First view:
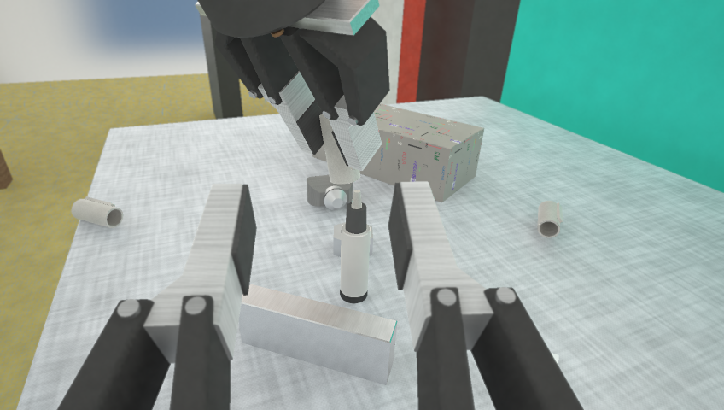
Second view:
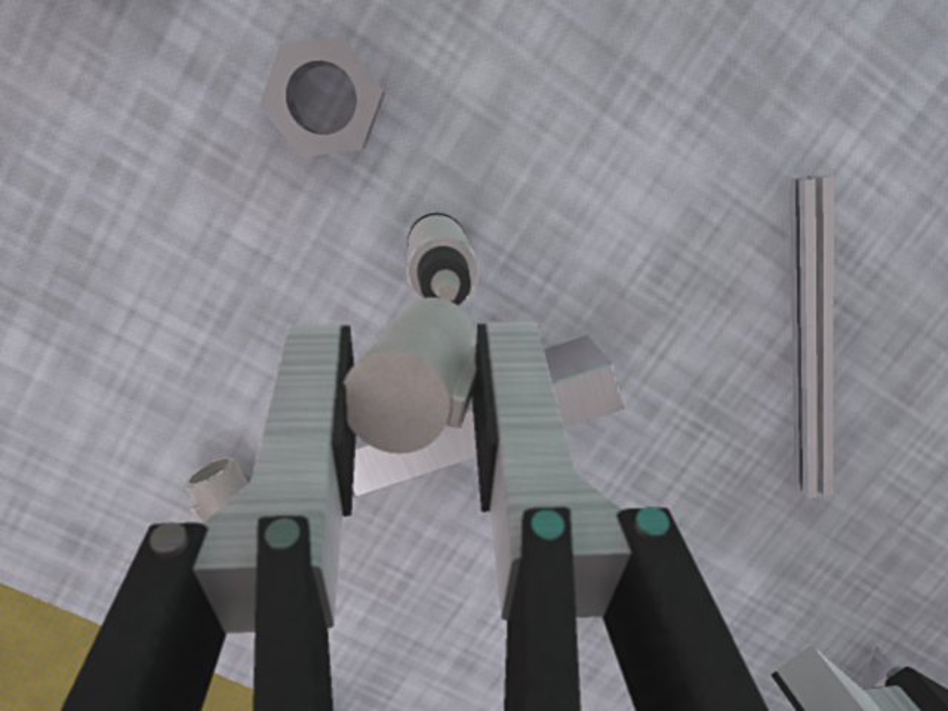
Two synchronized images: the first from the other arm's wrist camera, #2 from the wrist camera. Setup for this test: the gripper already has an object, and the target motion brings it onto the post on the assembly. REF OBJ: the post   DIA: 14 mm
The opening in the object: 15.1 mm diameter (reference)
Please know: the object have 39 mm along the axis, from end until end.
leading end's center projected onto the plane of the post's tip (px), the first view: (345, 194)
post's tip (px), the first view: (357, 191)
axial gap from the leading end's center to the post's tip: 10.5 mm

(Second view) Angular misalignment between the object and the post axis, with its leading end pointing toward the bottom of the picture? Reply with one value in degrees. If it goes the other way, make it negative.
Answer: 0

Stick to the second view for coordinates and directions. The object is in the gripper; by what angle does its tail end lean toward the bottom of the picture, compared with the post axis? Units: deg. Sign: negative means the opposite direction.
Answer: 0
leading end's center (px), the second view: (434, 338)

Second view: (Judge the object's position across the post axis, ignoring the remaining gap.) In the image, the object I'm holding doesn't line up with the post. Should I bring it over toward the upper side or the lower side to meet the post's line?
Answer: upper
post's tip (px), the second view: (447, 293)
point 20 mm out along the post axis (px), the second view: (451, 313)
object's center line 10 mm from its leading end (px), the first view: (342, 162)
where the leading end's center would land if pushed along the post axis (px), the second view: (433, 326)
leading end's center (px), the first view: (345, 178)

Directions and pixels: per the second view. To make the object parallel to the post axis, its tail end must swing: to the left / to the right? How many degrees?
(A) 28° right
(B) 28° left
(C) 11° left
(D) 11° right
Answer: D
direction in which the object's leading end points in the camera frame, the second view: [0.11, -0.30, 0.95]
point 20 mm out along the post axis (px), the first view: (358, 161)

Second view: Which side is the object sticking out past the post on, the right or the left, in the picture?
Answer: left

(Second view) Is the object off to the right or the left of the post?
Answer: It's off to the left.
